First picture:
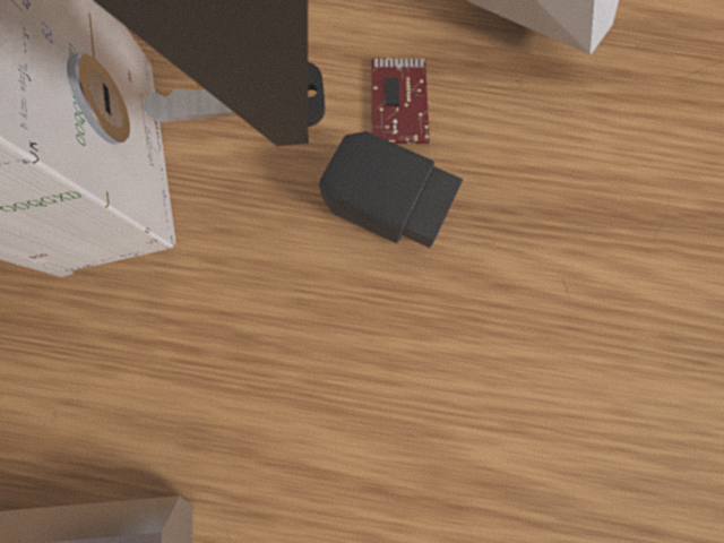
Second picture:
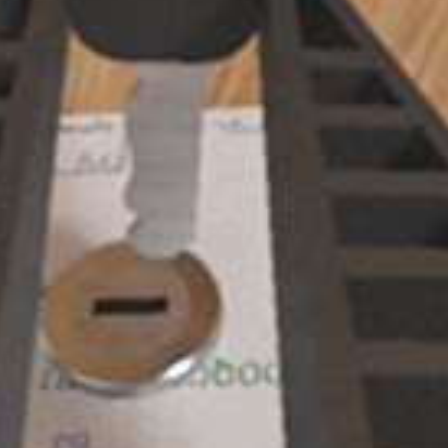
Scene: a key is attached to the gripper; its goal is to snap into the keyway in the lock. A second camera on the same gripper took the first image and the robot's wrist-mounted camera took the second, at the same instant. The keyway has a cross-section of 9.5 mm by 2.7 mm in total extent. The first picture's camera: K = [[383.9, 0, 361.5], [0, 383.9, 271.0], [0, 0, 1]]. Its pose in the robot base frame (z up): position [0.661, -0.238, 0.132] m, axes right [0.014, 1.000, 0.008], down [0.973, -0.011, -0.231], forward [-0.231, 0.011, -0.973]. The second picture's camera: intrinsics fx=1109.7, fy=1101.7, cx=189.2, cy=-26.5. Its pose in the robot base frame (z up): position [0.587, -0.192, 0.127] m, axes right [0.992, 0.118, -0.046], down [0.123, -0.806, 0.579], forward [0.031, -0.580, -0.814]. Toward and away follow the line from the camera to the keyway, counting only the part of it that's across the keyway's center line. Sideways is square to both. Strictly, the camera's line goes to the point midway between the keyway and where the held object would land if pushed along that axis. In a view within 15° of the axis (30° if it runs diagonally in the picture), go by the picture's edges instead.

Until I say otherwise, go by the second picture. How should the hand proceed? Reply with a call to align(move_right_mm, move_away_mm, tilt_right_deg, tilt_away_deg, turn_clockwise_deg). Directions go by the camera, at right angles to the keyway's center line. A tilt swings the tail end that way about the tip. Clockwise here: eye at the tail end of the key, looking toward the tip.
align(-4.6, 1.0, -8, 2, 3)
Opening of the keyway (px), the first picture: (106, 99)
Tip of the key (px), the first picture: (144, 107)
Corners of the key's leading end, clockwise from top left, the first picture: (143, 100), (146, 104), (146, 113), (142, 109)
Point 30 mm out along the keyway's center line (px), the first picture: (215, 78)
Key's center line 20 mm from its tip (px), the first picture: (218, 101)
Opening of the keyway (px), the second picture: (130, 306)
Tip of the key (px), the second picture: (158, 251)
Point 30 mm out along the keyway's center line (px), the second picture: (92, 131)
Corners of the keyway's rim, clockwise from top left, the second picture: (93, 298), (168, 296), (167, 314), (91, 316)
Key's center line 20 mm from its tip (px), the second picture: (161, 129)
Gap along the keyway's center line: 9.9 mm
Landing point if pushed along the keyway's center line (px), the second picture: (168, 304)
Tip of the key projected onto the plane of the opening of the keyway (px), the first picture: (108, 114)
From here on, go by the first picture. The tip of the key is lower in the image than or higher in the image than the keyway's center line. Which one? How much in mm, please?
3.6 mm lower
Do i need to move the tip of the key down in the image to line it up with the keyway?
No
